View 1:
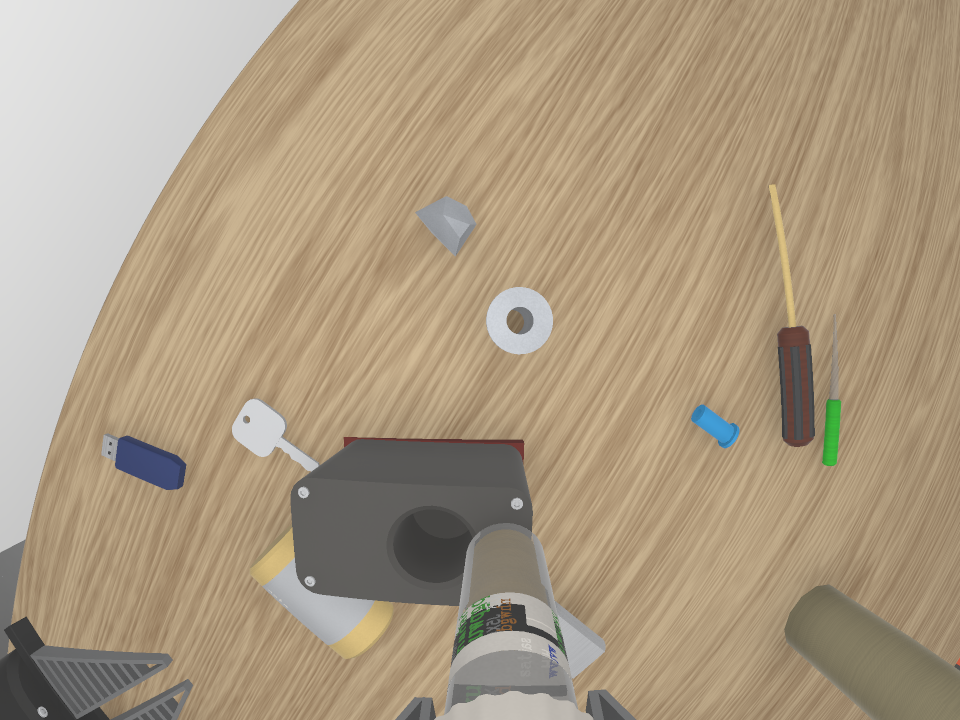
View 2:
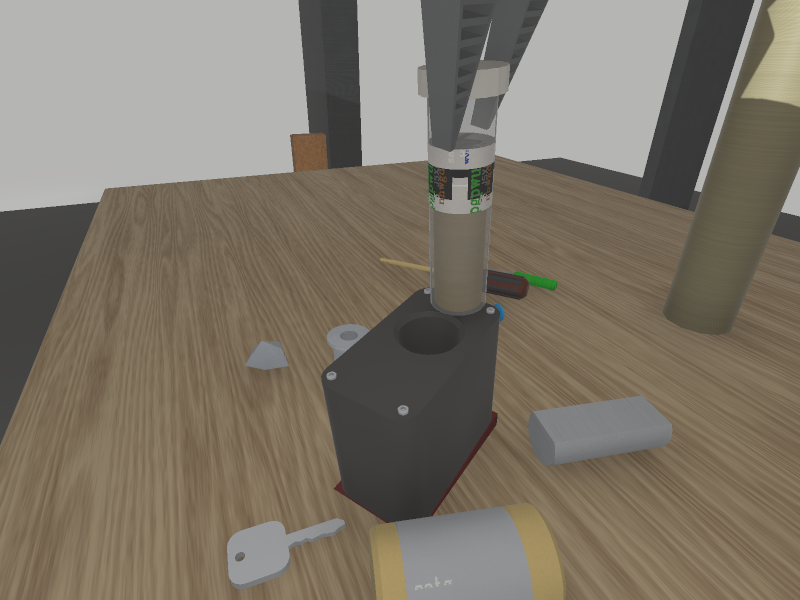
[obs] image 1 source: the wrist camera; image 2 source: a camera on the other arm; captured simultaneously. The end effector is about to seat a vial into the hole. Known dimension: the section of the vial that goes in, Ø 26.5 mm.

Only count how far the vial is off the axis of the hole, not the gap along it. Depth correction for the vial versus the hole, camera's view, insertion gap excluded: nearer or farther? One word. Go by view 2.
nearer
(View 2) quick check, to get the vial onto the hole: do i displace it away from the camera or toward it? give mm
toward the camera, 21.1 mm
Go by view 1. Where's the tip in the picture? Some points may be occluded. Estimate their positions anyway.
(505, 557)
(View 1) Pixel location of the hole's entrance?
(432, 549)
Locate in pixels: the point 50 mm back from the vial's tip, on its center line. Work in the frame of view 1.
(508, 636)
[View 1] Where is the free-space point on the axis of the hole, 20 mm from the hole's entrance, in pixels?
(425, 574)
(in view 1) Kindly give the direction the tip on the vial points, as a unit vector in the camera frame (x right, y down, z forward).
[0.03, -0.04, 1.00]
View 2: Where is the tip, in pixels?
(457, 301)
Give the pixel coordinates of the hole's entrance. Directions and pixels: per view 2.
(429, 331)
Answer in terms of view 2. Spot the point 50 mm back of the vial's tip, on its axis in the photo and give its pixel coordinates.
(460, 202)
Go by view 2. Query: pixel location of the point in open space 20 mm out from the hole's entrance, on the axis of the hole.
(428, 294)
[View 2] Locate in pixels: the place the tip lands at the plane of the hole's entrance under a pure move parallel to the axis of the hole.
(457, 305)
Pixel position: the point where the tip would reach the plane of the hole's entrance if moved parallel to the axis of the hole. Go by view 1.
(505, 555)
